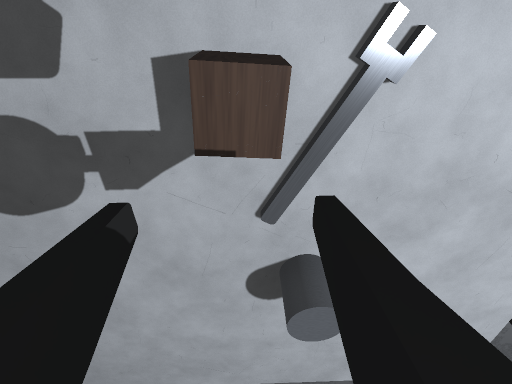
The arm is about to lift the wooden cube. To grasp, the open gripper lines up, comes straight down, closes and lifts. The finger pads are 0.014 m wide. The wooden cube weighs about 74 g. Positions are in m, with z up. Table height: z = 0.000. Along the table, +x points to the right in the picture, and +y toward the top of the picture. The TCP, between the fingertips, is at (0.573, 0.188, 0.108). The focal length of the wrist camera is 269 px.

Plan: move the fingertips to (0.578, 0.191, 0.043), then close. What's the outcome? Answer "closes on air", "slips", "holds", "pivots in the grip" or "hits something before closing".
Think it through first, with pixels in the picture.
Open fingertips: (180, 143) and (298, 140)
Their height above the table: 0.043 m
Way in: clear.
The fingers overlap it by 0.006 m from their tips.
Width at the pads: 0.050 m
Once gripped, the pads press on it head-on.
Weight: about 74 g
Center of mass: (239, 102), 0.019 m horizontally from the middle of where it's gripped
The pads can hold that.
Answer: holds
